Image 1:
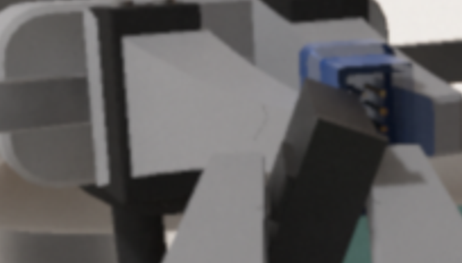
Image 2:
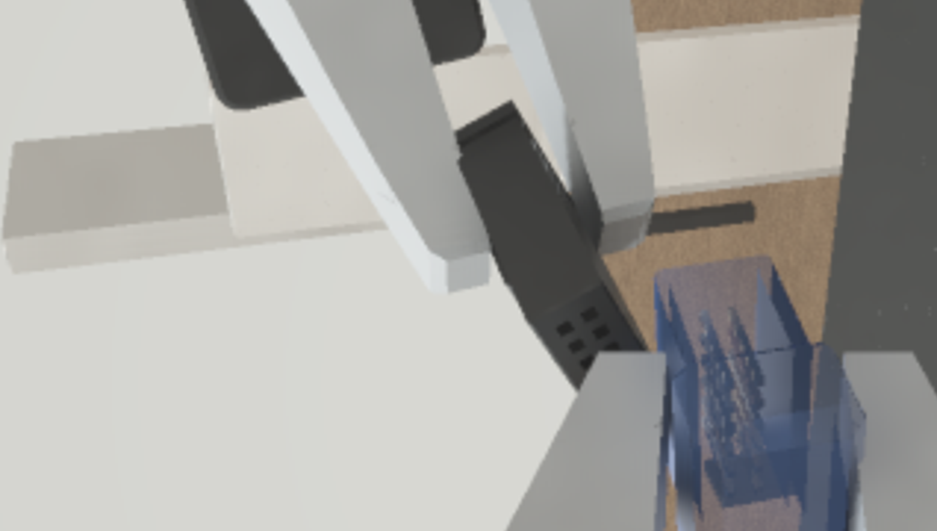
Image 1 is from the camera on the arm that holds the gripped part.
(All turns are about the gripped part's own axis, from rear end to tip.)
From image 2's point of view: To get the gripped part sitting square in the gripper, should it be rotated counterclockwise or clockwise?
Clockwise
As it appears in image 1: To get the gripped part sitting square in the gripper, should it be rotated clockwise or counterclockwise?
Counterclockwise
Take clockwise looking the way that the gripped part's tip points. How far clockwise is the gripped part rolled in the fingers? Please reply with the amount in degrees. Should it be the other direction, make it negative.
21.6
